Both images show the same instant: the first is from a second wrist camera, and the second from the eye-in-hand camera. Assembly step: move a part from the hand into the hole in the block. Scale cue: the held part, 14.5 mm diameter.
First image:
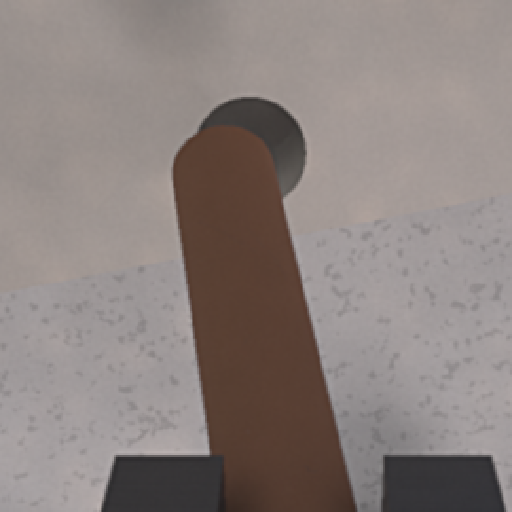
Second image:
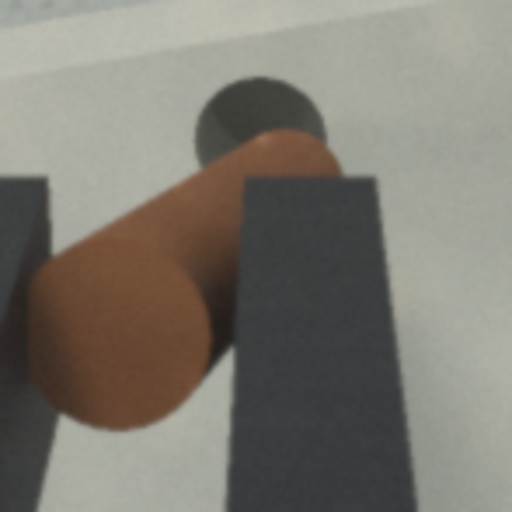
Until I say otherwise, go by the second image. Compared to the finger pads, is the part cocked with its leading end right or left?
right
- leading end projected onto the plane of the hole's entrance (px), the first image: (224, 141)
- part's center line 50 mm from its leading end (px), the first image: (266, 402)

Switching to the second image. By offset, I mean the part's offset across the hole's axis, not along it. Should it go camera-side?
Yes.

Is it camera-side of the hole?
No.

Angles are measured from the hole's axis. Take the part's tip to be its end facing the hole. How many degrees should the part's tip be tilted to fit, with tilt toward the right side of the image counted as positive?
-7.5°

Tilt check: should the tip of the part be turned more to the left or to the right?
left
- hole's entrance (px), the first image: (250, 154)
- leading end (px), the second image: (286, 189)
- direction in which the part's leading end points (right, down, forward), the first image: [-0.14, -0.73, 0.67]
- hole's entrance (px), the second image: (260, 141)
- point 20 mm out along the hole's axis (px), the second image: (252, 189)

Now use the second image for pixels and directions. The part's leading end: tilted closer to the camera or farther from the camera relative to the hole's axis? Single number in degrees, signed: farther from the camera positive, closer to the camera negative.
9.7

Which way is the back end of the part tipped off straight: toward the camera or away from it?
The back end is tipped toward the camera.
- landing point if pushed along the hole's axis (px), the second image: (290, 157)
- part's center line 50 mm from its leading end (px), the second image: (212, 251)
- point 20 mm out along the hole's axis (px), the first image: (250, 203)
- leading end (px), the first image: (223, 173)
